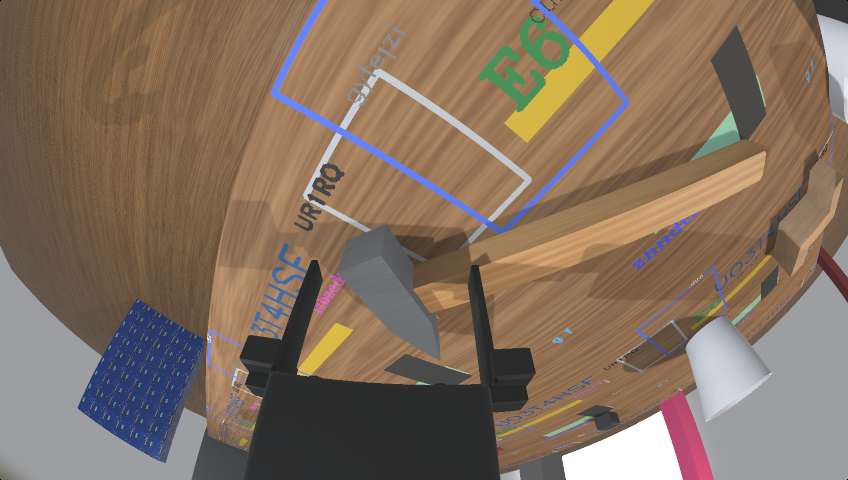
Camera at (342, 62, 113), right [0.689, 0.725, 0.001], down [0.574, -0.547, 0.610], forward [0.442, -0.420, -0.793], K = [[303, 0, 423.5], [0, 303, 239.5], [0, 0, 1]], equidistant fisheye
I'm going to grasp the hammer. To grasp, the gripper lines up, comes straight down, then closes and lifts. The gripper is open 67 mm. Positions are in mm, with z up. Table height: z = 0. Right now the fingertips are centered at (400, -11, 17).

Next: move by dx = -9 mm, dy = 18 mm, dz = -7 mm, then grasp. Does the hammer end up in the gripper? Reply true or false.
false

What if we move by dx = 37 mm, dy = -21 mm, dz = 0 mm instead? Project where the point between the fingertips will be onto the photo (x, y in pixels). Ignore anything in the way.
(418, 327)
